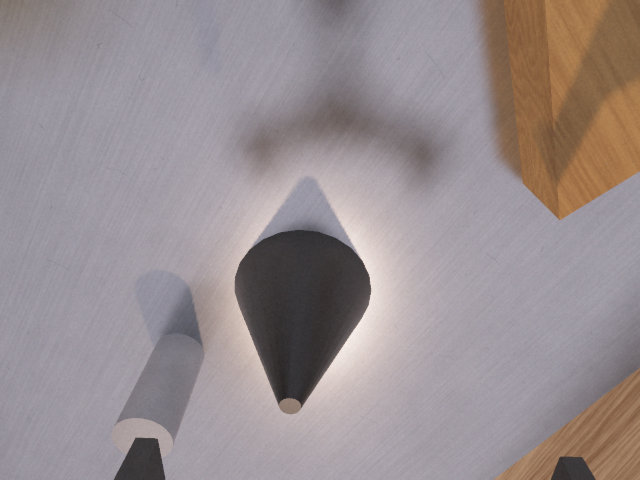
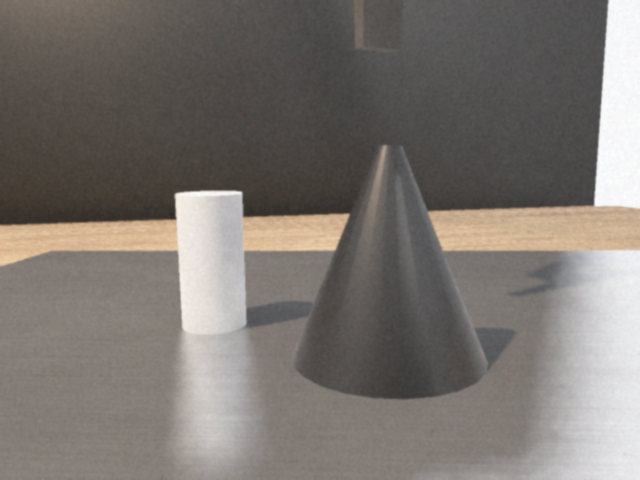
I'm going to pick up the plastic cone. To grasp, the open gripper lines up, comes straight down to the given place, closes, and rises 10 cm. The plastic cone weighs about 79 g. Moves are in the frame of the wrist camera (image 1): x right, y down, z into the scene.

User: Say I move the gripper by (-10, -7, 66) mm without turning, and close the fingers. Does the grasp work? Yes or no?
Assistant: Yes

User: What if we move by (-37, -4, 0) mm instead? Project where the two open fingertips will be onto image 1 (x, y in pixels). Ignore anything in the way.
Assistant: (17, 448) and (404, 465)

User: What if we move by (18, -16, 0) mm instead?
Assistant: (232, 401) and (621, 417)

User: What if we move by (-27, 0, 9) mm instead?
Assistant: (75, 446) and (434, 462)

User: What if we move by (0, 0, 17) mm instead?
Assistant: (181, 435) and (521, 450)
